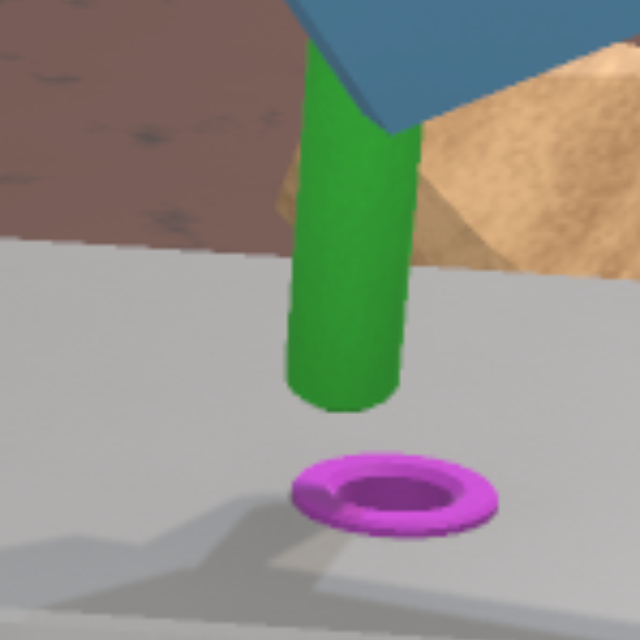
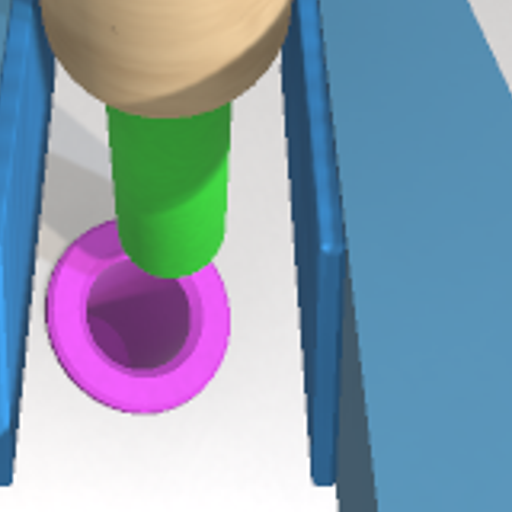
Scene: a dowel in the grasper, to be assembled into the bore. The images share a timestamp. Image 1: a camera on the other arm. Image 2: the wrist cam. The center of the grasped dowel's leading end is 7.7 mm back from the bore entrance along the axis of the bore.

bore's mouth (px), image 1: (395, 486)
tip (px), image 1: (341, 385)
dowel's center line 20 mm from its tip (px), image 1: (360, 152)
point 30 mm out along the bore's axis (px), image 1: (418, 85)
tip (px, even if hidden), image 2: (171, 227)
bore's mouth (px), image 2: (141, 311)
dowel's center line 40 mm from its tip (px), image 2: (167, 18)
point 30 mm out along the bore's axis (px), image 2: (274, 192)
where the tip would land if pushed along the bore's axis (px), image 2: (142, 255)
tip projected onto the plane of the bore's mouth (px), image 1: (335, 485)

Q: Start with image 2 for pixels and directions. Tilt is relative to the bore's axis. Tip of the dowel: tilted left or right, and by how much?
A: Right by 18°

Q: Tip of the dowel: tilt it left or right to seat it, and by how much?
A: Left by 18°

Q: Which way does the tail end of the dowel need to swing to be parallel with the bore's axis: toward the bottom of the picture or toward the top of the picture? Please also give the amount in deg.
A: 0 degrees

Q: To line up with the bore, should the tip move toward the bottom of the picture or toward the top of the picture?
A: down

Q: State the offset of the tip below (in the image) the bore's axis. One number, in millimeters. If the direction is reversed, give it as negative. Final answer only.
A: -4.3

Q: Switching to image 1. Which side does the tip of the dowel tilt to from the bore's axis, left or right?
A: left
